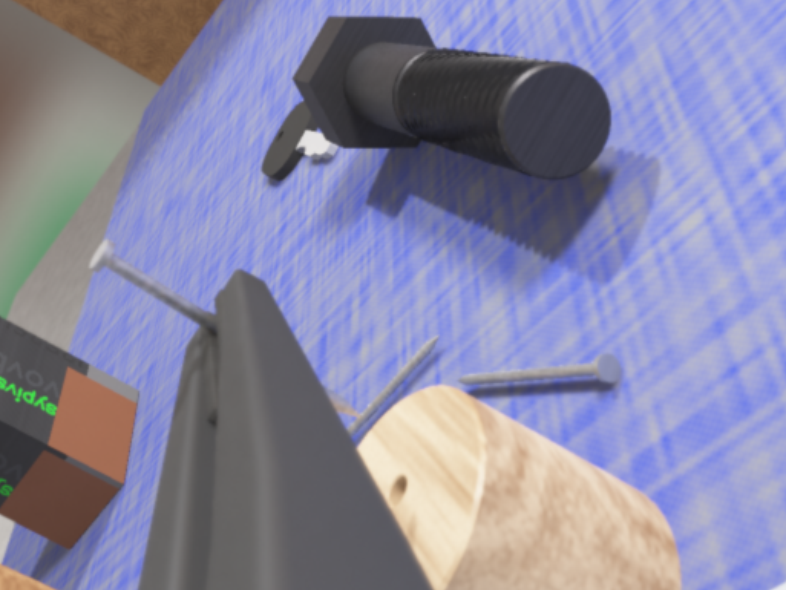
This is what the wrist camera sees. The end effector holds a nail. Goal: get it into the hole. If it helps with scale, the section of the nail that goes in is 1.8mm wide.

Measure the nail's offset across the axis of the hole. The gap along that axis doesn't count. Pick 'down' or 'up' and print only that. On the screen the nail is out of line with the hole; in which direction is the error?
up

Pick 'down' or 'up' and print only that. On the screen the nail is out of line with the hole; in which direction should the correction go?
down

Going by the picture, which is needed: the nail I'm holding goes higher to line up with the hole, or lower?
lower

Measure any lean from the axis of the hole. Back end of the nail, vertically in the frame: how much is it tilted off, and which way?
3°, up

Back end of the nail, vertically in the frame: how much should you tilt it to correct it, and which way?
3°, down

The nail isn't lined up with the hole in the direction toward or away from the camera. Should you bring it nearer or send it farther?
Farther

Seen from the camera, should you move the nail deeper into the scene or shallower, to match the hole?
Deeper
